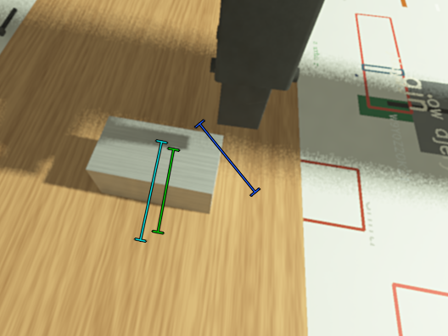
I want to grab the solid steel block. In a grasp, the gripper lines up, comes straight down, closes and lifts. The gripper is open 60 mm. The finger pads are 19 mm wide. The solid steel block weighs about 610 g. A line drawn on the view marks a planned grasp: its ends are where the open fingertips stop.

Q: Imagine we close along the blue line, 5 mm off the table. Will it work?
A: No
